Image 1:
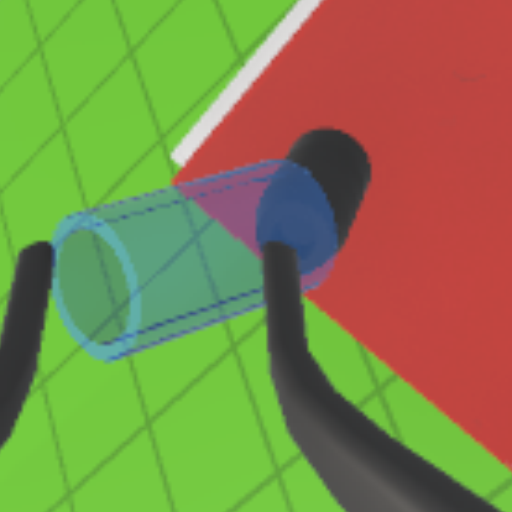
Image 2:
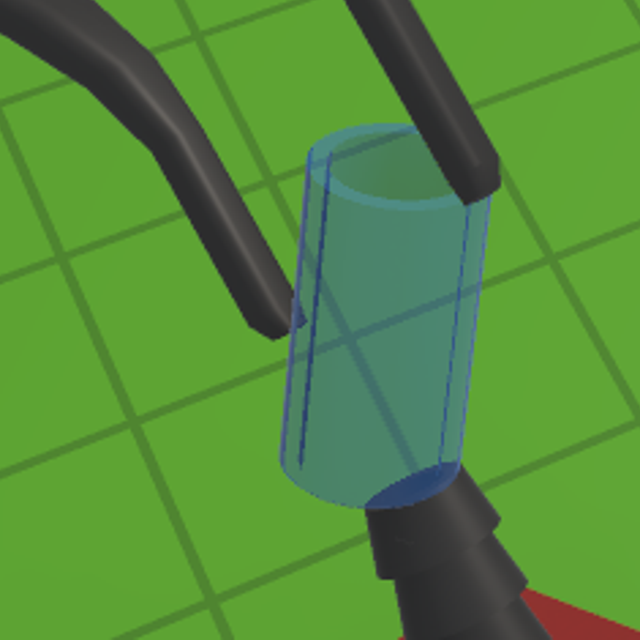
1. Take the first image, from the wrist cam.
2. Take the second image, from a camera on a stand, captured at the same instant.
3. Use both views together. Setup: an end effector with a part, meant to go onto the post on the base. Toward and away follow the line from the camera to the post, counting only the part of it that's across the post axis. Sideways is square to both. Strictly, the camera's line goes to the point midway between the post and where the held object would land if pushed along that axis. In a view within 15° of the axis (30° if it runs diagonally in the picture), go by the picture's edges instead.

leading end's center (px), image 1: (289, 224)
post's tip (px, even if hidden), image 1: (293, 238)
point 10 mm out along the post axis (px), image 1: (275, 274)
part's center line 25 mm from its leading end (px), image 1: (107, 282)
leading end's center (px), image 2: (370, 460)
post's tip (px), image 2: (412, 486)
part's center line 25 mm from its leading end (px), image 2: (398, 185)
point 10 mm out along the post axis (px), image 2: (364, 375)
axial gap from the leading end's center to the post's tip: 3.9 mm
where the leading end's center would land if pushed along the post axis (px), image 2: (389, 504)
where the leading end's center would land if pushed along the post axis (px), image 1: (296, 211)
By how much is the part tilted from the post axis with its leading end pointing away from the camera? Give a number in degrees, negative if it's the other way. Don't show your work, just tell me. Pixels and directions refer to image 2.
24
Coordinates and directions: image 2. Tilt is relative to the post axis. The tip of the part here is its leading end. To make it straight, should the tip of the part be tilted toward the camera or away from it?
The tip should be tilted 24° toward the camera.
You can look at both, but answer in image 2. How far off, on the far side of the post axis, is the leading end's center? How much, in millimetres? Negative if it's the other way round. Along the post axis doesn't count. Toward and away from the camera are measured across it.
-2.3
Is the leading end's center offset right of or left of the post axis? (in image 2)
left
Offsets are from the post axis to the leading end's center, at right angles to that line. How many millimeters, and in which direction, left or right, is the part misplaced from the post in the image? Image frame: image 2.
2.3 mm, left
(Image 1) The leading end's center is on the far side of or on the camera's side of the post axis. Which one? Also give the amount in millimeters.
camera's side, 3.0 mm
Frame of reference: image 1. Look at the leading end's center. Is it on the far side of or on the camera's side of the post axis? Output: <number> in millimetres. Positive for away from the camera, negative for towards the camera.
-3.0
